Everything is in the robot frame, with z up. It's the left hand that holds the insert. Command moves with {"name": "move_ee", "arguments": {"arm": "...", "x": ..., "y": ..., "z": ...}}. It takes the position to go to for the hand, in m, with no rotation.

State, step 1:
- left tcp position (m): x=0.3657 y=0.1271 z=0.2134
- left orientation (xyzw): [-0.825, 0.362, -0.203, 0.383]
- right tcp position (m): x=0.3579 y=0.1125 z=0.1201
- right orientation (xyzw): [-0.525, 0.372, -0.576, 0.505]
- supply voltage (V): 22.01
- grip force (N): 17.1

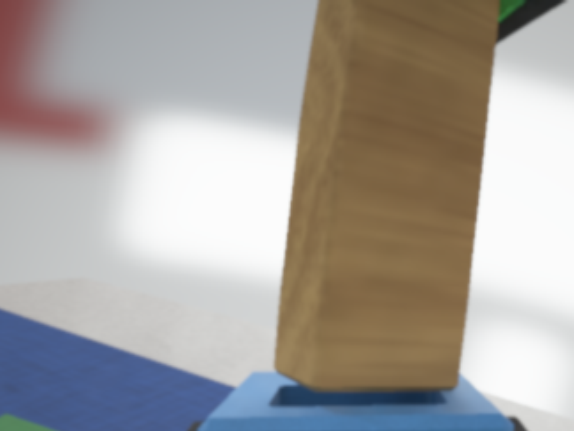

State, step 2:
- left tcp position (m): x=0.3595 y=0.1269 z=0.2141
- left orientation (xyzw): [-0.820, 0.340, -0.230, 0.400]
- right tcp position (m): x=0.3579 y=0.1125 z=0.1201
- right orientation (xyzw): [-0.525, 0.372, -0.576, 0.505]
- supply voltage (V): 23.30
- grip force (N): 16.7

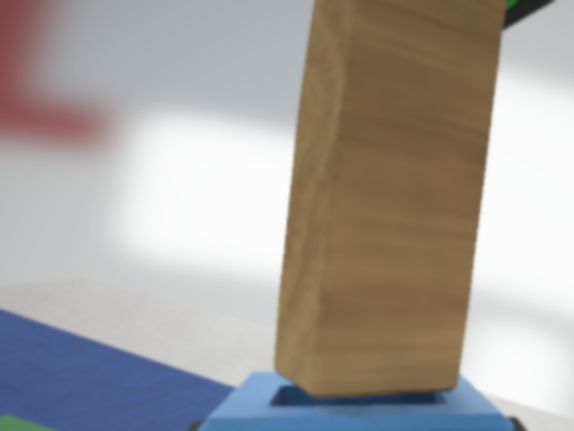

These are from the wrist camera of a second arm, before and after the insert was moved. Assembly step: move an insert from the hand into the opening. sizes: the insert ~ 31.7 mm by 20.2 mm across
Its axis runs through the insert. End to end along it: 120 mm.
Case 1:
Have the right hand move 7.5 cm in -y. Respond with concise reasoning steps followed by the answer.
Now at x=0.3579 y=0.1125 z=0.1201
Move by x=0.0000 y=-0.0750 z=0.0000
x: 0.3579 + 0.0000 = 0.3579
y: 0.1125 - 0.0750 = 0.0375
z: 0.1201 + 0.0000 = 0.1201
=> {"name": "move_ee", "arguments": {"arm": "right", "x": 0.3579, "y": 0.0375, "z": 0.1201}}
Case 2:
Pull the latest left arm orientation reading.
[-0.820, 0.340, -0.230, 0.400]
